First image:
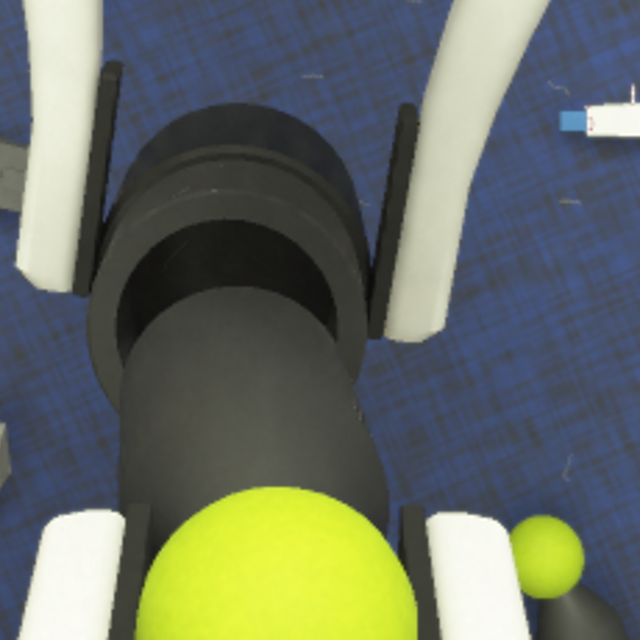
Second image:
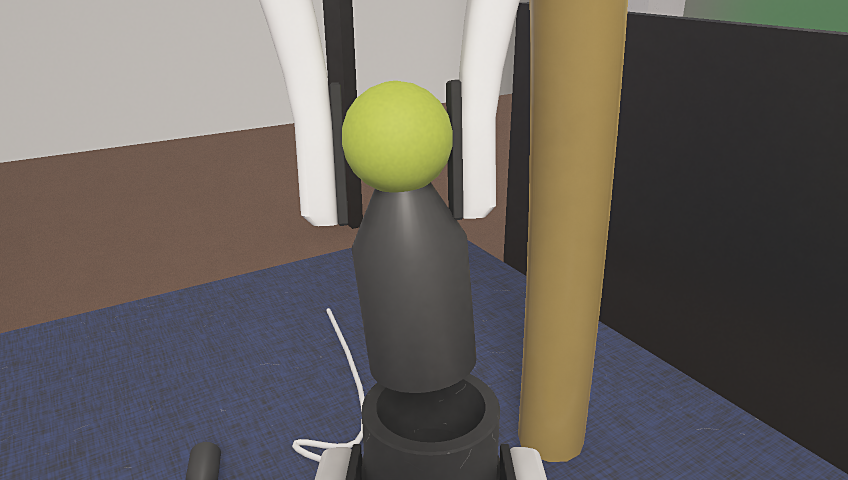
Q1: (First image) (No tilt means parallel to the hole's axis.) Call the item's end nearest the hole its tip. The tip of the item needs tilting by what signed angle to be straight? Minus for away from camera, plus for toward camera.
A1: -1.8°
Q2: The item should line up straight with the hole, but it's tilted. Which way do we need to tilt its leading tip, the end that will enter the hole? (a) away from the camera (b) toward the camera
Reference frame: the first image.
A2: a
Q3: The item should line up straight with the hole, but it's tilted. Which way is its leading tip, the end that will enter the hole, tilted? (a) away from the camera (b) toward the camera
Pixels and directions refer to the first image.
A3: b
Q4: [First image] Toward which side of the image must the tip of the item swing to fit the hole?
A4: Right
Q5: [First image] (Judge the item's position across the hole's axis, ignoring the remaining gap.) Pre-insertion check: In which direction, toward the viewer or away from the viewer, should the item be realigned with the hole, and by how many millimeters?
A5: Toward the viewer, 4.4 mm
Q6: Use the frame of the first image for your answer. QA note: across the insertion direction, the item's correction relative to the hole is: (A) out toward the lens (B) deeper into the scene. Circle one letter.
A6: A
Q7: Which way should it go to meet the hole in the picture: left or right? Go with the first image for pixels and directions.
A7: Left
